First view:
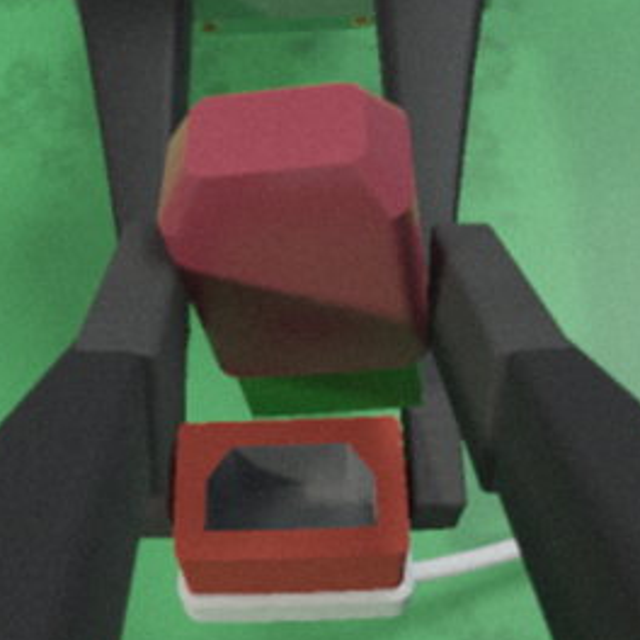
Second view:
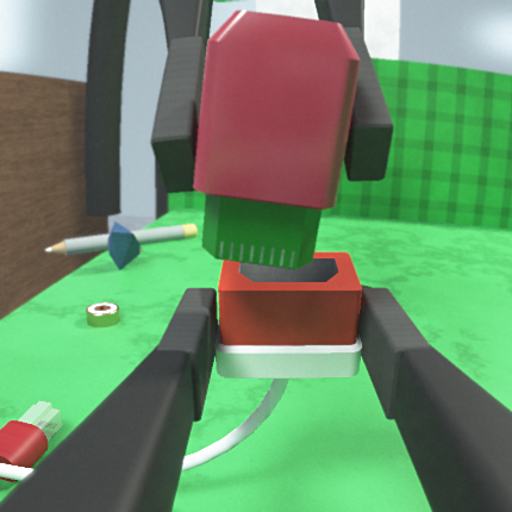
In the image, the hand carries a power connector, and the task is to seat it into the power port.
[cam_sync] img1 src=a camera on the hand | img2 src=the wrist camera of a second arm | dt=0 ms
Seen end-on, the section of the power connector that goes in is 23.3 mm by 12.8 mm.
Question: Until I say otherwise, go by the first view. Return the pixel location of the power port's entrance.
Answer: (289, 486)
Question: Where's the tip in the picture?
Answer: (337, 373)
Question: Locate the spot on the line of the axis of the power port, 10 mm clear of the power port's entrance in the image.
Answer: (286, 454)
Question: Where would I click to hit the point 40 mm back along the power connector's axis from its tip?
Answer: (287, 178)
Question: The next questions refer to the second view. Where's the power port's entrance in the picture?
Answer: (288, 269)
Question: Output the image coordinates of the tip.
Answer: (257, 252)
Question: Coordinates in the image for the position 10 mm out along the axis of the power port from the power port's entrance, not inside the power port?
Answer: (289, 230)
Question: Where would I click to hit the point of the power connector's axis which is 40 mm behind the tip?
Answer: (283, 57)
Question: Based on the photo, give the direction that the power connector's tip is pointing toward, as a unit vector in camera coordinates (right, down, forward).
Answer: [-0.13, 0.88, 0.45]
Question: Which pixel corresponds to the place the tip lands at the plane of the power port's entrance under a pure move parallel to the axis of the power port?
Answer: (257, 293)
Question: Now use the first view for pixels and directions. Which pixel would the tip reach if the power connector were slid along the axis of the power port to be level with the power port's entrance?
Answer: (337, 408)
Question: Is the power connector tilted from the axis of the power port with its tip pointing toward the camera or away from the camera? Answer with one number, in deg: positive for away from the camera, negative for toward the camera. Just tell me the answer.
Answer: -1
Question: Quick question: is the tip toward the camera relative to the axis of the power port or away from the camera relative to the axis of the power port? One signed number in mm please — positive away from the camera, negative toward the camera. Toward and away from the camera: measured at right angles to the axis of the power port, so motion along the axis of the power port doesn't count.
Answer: 12.2
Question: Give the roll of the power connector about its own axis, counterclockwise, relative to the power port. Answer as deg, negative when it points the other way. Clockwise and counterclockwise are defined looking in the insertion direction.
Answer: -2
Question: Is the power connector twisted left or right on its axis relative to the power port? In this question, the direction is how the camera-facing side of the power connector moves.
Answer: left
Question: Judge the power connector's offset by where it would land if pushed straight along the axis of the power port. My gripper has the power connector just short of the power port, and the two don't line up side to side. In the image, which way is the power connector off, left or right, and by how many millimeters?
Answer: Right, 7.5 mm
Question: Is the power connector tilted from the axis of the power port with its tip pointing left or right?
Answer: right
